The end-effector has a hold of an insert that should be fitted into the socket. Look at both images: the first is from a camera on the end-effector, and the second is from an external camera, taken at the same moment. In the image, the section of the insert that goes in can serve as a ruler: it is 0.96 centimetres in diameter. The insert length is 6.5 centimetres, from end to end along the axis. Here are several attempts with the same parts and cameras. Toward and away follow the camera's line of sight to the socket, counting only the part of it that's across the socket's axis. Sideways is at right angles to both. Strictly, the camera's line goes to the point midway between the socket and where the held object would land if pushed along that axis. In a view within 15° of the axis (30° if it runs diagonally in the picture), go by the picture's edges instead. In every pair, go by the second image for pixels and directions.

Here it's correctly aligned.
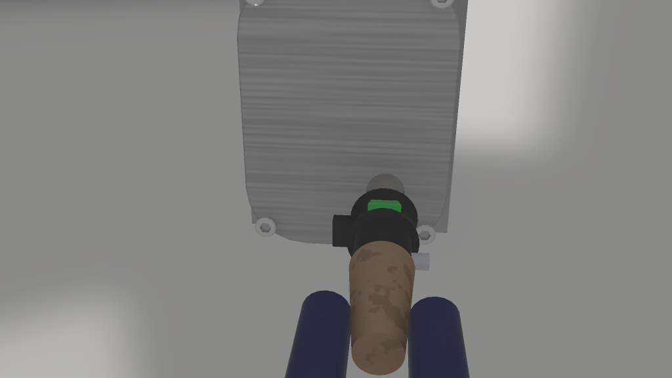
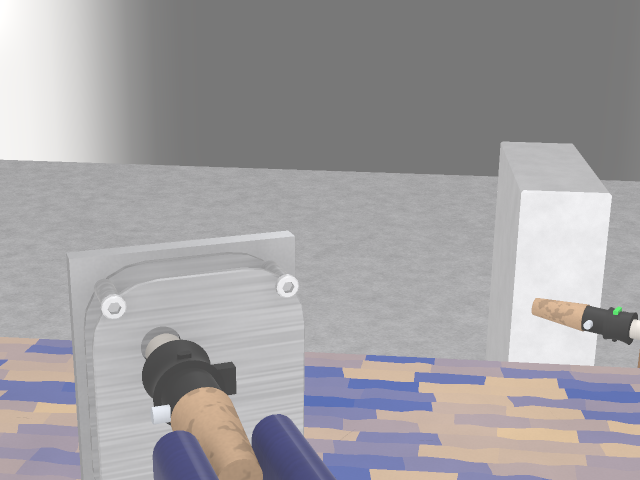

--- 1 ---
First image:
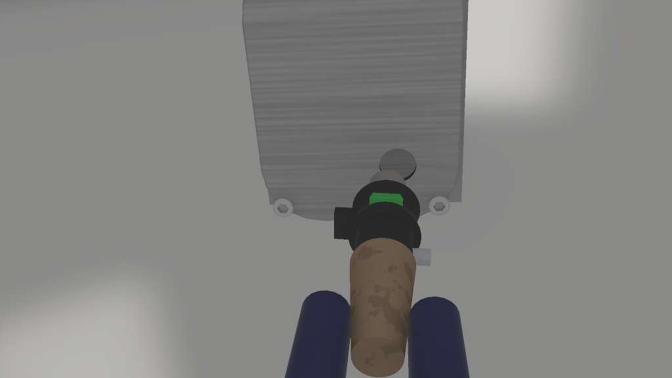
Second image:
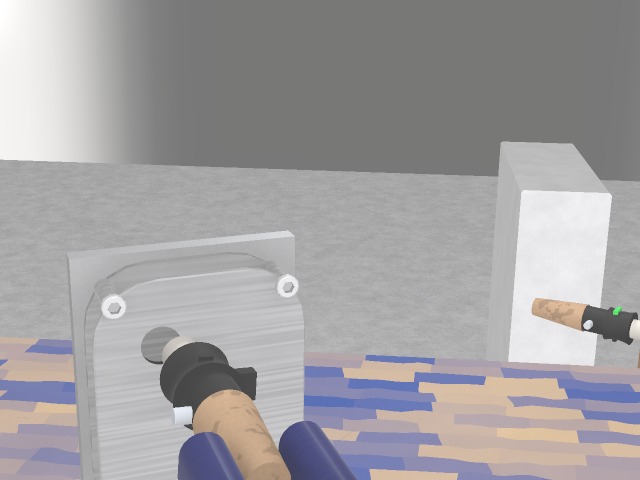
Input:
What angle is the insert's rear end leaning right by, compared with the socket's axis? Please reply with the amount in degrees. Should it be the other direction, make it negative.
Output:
1
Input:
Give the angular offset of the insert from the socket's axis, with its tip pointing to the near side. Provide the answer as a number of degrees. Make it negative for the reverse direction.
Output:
0
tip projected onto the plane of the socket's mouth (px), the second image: (171, 339)
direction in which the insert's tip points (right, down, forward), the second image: [-0.38, -0.27, 0.88]
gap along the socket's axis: 9.4 mm
